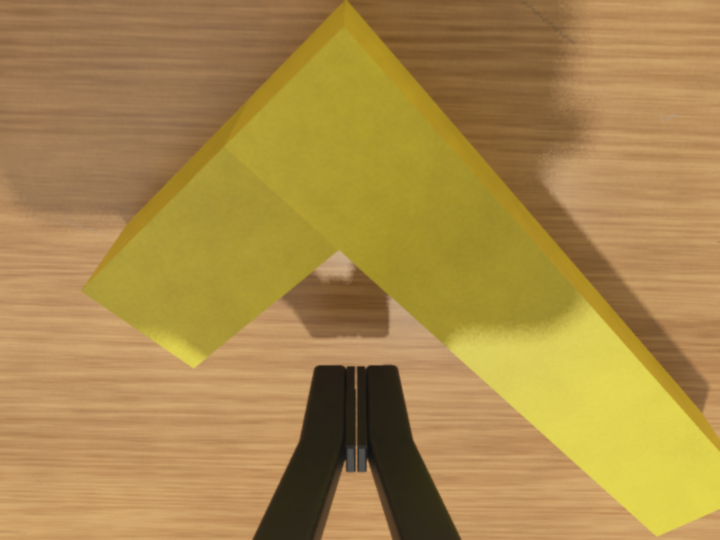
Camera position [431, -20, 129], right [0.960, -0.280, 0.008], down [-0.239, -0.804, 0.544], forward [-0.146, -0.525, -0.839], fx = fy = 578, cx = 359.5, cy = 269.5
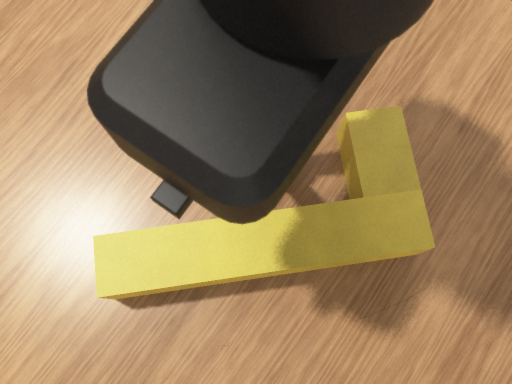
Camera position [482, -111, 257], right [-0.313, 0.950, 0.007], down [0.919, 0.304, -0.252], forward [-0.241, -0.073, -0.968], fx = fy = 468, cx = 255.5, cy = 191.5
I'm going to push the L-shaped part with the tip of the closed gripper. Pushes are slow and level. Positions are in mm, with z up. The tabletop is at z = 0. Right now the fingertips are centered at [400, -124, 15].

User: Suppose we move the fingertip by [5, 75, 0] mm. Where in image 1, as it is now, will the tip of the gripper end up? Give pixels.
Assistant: [271, 107]

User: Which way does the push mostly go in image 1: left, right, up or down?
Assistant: up

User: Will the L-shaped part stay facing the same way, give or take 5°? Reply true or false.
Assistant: false
